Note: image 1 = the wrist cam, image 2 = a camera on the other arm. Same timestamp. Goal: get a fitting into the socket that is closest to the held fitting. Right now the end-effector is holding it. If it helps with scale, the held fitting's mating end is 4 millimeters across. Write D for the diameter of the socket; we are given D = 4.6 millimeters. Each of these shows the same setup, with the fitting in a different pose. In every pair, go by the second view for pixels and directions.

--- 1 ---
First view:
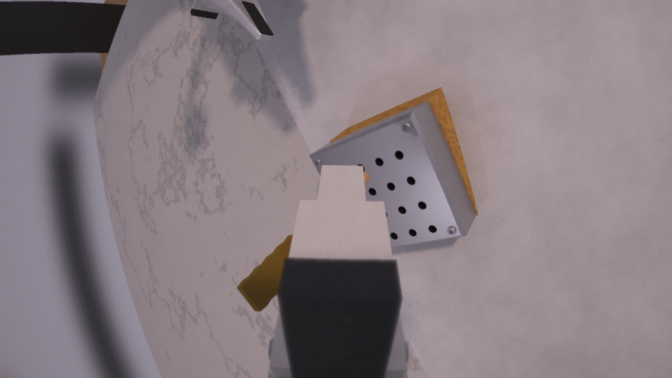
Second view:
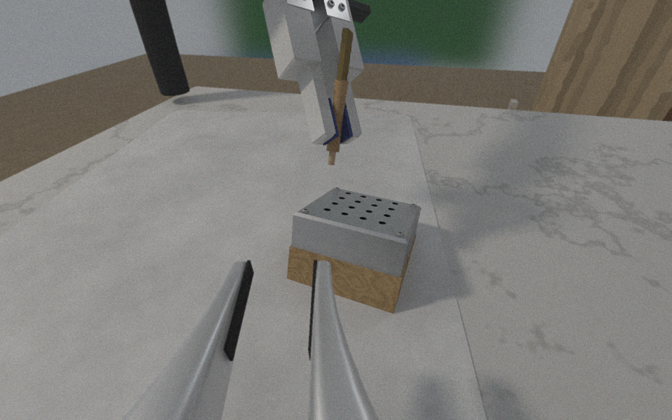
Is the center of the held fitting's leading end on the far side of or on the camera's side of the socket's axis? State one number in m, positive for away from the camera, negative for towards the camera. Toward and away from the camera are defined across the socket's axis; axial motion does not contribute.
-0.0025
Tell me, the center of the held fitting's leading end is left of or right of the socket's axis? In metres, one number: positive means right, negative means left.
-0.0004
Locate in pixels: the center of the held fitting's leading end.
(331, 164)
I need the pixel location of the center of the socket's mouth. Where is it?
(327, 209)
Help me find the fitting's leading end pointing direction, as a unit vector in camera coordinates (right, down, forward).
[-0.13, 0.95, 0.29]

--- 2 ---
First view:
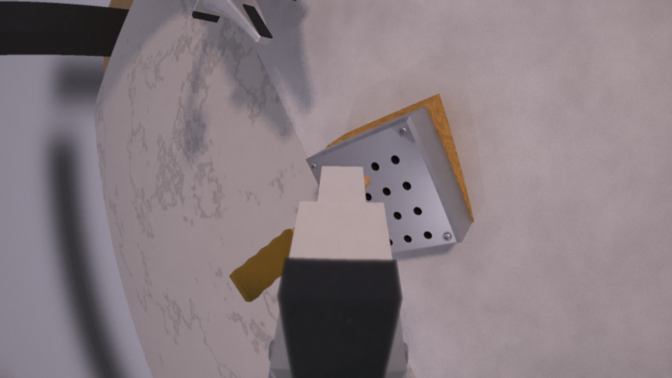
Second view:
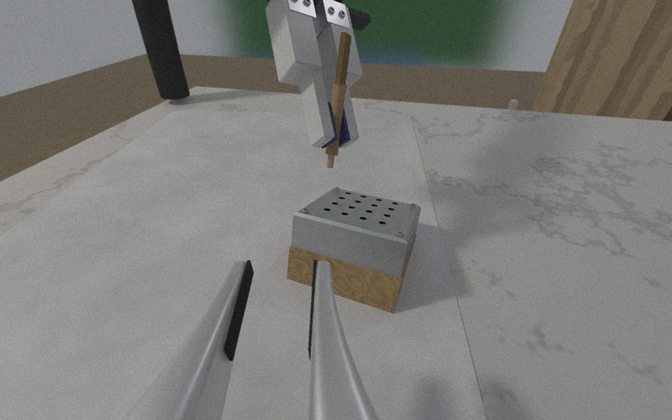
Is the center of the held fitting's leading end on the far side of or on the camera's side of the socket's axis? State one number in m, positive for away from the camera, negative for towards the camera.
-0.0007
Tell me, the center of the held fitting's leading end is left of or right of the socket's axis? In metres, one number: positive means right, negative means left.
-0.0009
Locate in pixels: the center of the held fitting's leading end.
(329, 167)
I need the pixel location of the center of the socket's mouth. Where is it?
(327, 209)
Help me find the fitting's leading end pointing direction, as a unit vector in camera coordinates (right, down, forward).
[-0.13, 0.94, 0.33]

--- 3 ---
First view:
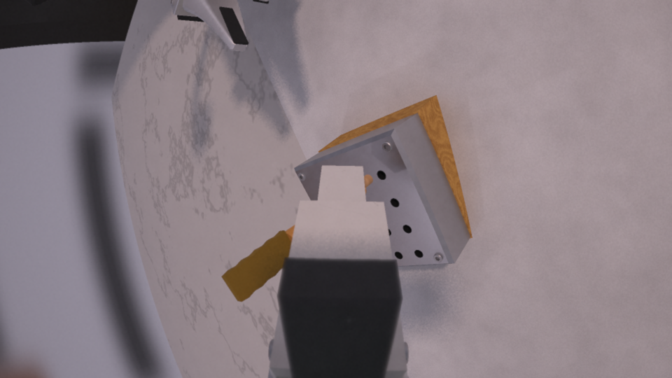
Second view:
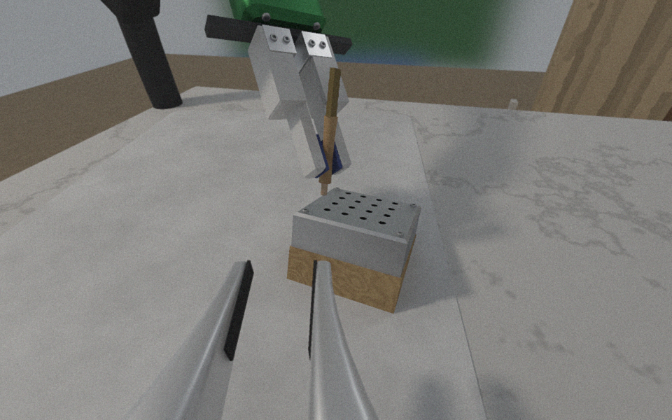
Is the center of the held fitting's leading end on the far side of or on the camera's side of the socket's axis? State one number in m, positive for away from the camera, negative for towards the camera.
-0.0020
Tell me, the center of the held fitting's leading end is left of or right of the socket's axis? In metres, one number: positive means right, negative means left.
-0.0031
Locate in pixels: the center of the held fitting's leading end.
(323, 194)
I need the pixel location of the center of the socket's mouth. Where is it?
(327, 209)
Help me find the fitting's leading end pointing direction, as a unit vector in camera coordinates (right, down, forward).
[-0.10, 0.93, 0.36]
